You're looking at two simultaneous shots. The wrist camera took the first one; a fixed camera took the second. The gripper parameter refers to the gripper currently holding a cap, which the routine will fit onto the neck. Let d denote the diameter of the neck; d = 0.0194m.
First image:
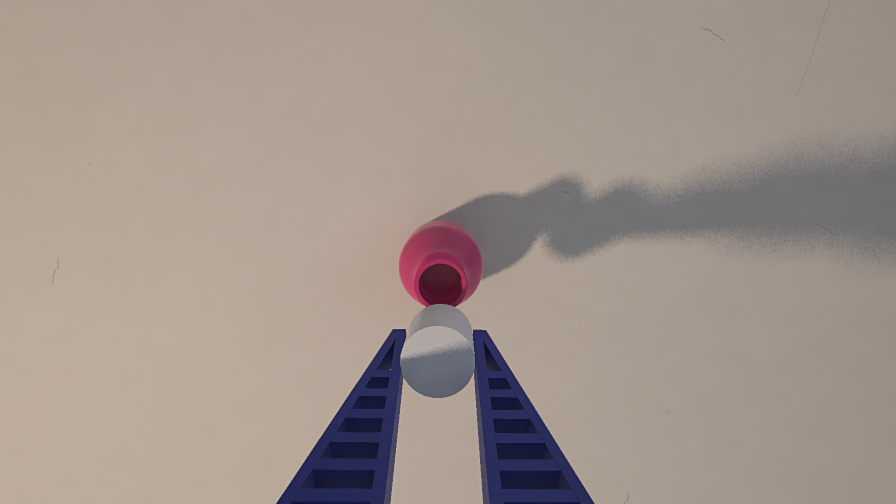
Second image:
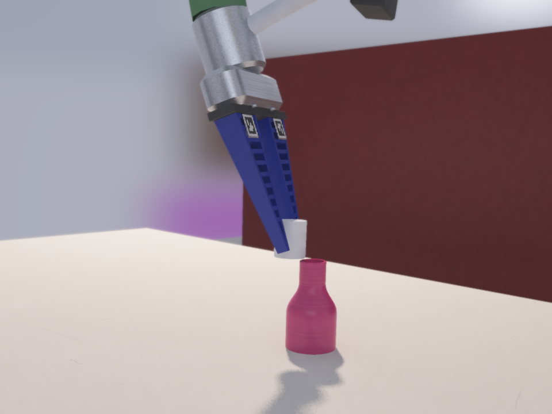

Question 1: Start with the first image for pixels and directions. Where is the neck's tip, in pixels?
(440, 285)
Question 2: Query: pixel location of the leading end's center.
(440, 334)
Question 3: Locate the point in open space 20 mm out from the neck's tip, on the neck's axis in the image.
(440, 298)
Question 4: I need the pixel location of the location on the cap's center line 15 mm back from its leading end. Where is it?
(439, 349)
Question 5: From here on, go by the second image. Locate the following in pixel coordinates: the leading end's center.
(289, 257)
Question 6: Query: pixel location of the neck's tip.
(312, 260)
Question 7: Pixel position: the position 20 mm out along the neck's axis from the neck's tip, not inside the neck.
(313, 233)
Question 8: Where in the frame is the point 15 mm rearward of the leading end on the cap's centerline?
(290, 236)
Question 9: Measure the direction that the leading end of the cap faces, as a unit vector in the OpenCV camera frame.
[-0.04, 1.00, 0.06]
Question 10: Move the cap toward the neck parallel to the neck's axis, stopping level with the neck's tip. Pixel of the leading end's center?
(289, 258)
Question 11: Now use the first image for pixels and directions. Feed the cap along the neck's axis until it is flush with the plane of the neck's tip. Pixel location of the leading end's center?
(440, 333)
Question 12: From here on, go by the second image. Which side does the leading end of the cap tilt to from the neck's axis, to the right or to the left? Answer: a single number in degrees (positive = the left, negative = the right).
1
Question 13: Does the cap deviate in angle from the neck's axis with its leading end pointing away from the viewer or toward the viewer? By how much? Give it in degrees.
2° toward
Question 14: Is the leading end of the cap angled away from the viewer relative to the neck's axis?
No
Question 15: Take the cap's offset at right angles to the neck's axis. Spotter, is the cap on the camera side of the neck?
No
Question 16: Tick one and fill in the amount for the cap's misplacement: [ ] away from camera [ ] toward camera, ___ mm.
Away from camera, 5.6 mm
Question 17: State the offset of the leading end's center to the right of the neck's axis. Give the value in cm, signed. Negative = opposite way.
-1.69
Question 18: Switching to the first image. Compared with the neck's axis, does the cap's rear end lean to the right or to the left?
Left
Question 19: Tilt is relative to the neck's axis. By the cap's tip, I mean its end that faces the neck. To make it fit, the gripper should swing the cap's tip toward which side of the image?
Left
